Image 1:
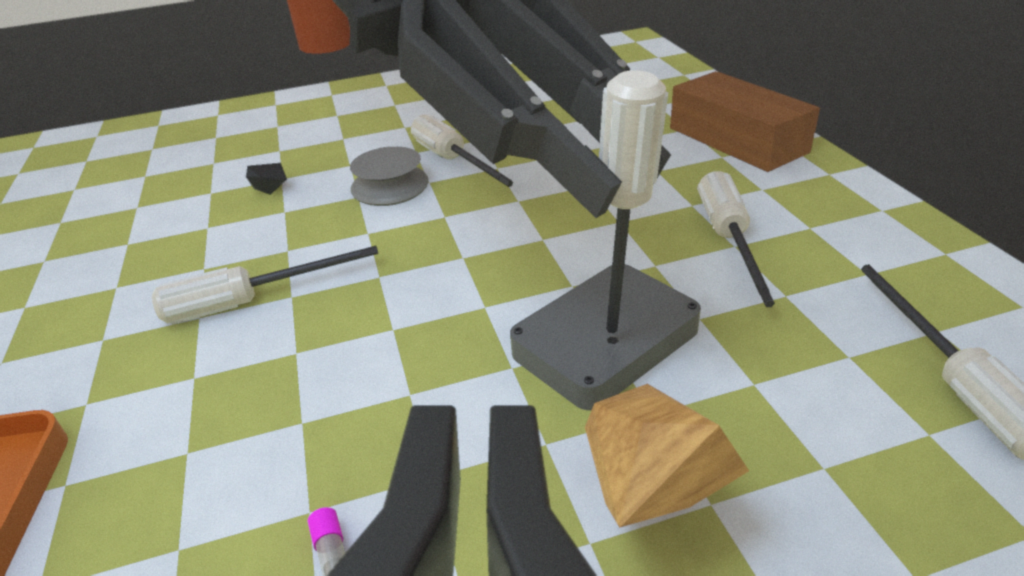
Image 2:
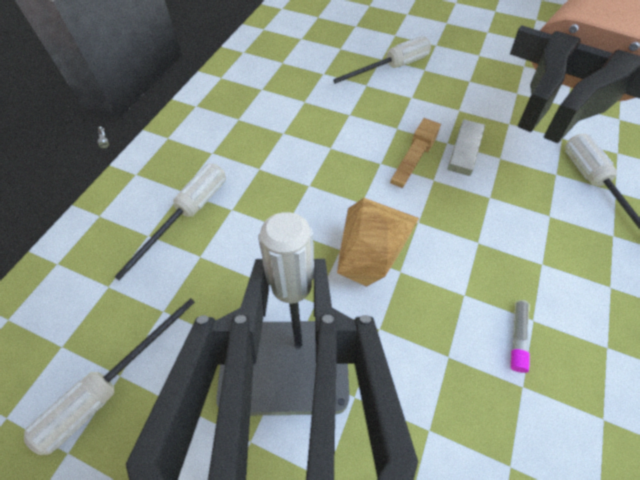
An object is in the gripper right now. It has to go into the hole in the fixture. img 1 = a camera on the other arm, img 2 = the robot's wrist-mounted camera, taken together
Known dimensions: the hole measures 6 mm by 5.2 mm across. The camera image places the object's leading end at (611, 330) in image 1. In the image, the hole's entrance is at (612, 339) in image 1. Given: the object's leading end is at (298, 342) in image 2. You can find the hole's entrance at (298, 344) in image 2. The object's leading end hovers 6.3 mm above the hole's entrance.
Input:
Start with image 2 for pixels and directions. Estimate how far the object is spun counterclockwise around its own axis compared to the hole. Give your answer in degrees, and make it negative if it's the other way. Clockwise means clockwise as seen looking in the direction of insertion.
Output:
0
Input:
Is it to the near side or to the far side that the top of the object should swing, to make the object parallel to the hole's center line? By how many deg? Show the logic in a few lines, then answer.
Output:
Tip at (298, 342)
50 mm back along its center line: (294, 309)
If it were straight, that would be at (294, 315)
The difference has a component of 6.2 px to the far side
At about 1.64 px/mm, that's 6.2 / 1.64 = 3.8 mm
Its top leans asin(3.8 / 50) = 4° that way, so its tip points to the near side
=> 4° to the near side
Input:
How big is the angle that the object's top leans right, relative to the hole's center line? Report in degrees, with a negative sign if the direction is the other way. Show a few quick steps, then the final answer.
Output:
Tip at (298, 342)
50 mm back along its center line: (294, 309)
If it were straight, that would be at (294, 315)
The difference has a component of 1.4 px right
At about 1.75 px/mm, that's 1.4 / 1.75 = 0.8 mm
Its top leans asin(0.8 / 50) = 1° that way, so its tip points left
=> 1
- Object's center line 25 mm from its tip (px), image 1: (615, 291)
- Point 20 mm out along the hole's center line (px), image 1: (613, 308)
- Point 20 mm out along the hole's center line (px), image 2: (296, 335)
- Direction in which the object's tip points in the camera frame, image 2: [0.00, 0.59, 0.81]
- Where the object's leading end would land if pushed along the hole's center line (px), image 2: (298, 345)
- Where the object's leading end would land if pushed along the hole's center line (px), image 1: (611, 340)
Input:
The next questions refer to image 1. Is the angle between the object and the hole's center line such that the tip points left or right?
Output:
Left
